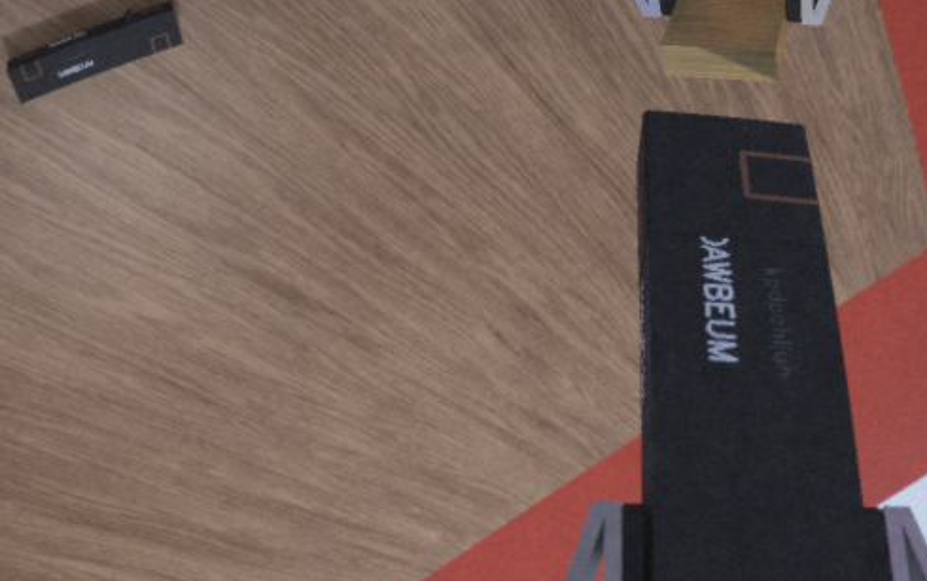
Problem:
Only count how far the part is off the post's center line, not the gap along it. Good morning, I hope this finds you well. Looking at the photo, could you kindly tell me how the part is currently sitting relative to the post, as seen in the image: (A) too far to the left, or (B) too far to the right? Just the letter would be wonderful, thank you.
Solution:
B

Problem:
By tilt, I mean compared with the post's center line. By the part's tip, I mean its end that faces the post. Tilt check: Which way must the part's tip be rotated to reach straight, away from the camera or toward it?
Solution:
The tip must be rotated 3° toward the camera.

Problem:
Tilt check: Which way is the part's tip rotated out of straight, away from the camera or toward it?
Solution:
The tip is rotated 3° away from the camera.

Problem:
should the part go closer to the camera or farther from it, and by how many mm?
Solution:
closer to the camera, 4.6 mm

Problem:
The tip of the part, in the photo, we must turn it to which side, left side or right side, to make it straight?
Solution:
right

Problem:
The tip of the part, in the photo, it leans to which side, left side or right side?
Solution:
left

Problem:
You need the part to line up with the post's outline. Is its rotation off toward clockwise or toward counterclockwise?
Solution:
It's off toward clockwise.

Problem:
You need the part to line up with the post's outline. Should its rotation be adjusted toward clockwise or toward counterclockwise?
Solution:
It should be adjusted toward counterclockwise.

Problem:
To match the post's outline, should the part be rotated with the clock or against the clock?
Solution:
against
